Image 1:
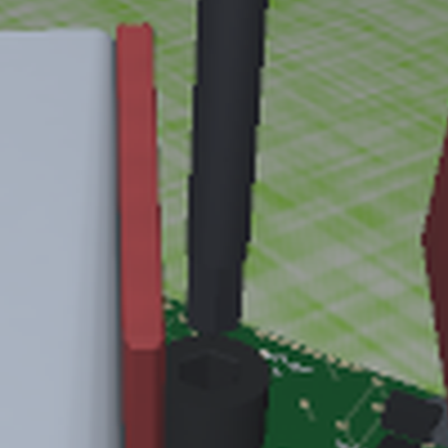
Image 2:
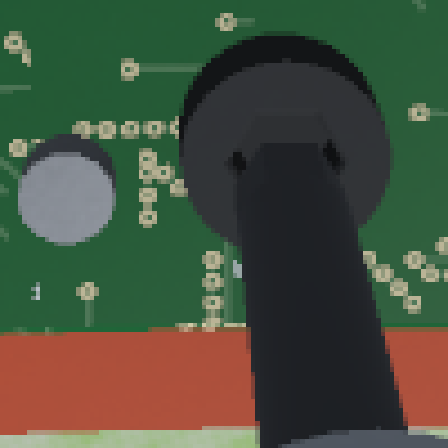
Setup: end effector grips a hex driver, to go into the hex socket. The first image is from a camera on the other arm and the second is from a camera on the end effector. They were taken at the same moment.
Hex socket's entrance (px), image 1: [210, 370]
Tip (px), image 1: [212, 321]
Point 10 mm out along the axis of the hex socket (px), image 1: [214, 303]
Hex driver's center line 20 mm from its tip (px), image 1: [221, 177]
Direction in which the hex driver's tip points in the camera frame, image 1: [-0.03, 0.83, 0.56]
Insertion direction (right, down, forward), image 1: [-0.03, 0.83, 0.56]
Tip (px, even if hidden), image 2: [288, 186]
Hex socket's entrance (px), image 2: [286, 160]
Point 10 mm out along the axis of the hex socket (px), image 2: [293, 198]
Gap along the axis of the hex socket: 7 mm
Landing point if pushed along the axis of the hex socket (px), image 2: [284, 159]
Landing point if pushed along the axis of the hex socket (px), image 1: [209, 369]

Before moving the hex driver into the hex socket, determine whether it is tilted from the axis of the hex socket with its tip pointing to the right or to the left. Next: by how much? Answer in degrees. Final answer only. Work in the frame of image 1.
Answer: 0°
